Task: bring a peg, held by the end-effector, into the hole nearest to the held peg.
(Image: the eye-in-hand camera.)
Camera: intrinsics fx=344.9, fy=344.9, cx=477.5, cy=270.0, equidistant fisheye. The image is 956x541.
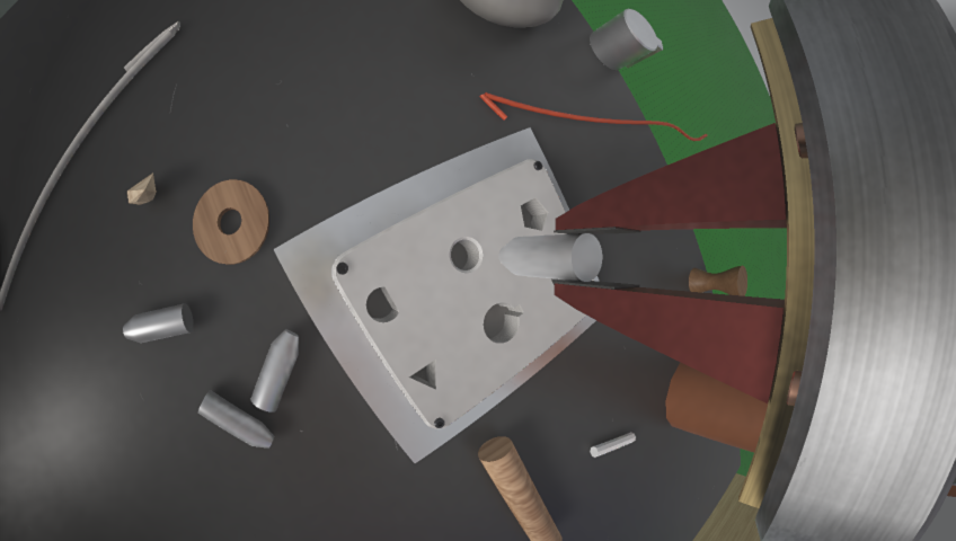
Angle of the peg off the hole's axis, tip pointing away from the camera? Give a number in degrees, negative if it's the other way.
-5
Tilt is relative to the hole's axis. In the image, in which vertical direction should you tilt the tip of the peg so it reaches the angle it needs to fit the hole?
Down
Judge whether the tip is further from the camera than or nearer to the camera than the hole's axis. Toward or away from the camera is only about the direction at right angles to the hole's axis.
Nearer
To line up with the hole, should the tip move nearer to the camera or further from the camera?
Further
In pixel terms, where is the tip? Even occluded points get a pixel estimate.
(506, 255)
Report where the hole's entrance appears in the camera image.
(466, 254)
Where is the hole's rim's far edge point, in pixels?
(480, 253)
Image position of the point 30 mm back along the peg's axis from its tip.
(566, 257)
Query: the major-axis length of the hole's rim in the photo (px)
31 px
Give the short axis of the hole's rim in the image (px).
28 px
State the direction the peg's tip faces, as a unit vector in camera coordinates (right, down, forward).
[-0.52, -0.04, 0.85]
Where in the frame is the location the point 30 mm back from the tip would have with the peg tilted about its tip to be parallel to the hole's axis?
(559, 251)
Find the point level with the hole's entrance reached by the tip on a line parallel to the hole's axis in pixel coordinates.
(465, 259)
